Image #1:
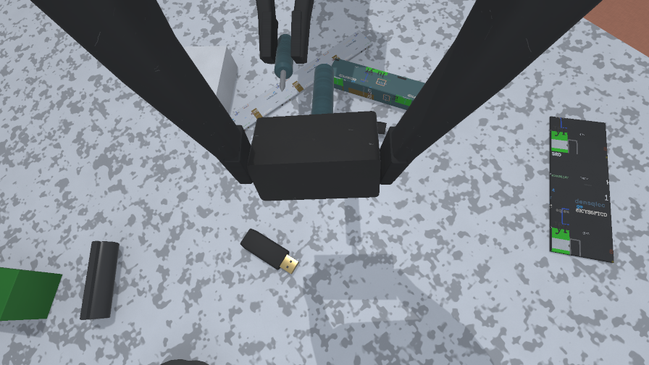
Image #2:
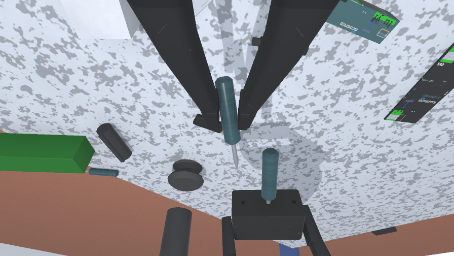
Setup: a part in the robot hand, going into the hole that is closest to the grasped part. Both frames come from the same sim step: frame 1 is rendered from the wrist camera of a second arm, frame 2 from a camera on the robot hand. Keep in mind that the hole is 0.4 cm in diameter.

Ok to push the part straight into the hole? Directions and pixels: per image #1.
Not yet. Swing the part's back end 3° to the right and 9° toward the viewer, pivoting on its tip. Move the part 3.3 mm to the right and 1.9 mm toward the viewer. Then slide it straight in.

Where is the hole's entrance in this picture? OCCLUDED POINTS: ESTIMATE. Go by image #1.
(280, 136)

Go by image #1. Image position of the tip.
(281, 91)

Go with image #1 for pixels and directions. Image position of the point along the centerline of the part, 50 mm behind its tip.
(284, 54)

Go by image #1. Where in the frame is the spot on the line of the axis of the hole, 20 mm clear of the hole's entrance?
(284, 111)

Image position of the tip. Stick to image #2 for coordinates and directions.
(237, 168)

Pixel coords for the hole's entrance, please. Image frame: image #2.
(243, 202)

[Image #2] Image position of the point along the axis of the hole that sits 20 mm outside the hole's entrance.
(242, 186)

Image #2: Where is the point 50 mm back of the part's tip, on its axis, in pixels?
(227, 108)

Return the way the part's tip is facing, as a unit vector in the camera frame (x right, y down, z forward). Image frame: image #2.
[0.15, 0.90, 0.40]

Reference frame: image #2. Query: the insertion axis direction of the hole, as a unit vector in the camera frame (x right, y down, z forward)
[0.06, 0.85, 0.53]

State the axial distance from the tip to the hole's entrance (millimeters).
38.6 mm

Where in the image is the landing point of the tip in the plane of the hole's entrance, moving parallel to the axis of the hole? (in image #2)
(238, 201)

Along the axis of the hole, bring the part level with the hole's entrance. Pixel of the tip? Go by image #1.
(274, 138)
